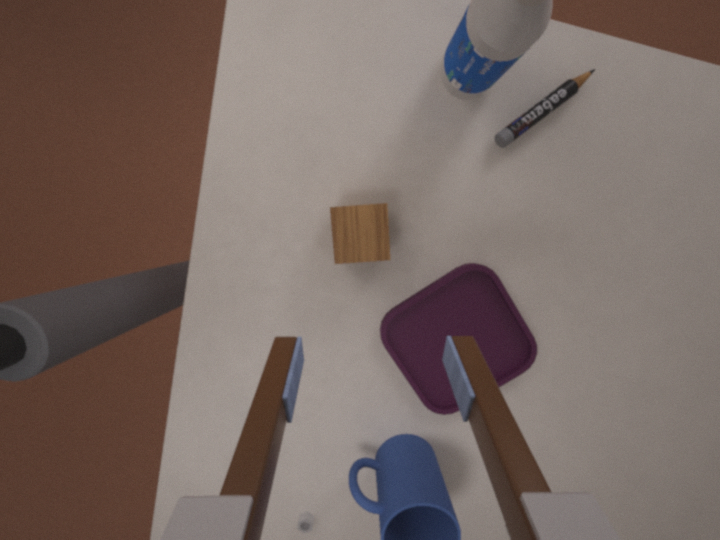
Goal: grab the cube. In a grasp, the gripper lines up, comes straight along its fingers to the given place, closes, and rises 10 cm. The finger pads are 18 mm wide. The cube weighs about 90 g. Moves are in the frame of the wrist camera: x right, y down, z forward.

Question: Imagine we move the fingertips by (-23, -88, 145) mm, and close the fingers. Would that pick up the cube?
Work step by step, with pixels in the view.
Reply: Open fingertips: (307, 228) and (383, 228)
Their height above the table: 15 mm
Way in: a finger hits the cube at (386, 253).
Answer: No

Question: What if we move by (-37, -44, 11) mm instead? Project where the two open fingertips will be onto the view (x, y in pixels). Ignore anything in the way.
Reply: (244, 269) and (377, 269)

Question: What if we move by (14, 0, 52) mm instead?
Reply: (335, 329) and (442, 329)

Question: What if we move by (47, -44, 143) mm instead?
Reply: (374, 270) and (450, 270)

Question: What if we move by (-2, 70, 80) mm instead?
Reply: (319, 406) and (414, 406)

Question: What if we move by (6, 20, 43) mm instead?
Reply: (323, 360) and (436, 360)

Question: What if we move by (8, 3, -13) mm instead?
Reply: (314, 360) and (467, 359)

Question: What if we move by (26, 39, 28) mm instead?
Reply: (350, 397) and (471, 396)

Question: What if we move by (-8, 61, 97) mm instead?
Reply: (315, 387) and (404, 387)
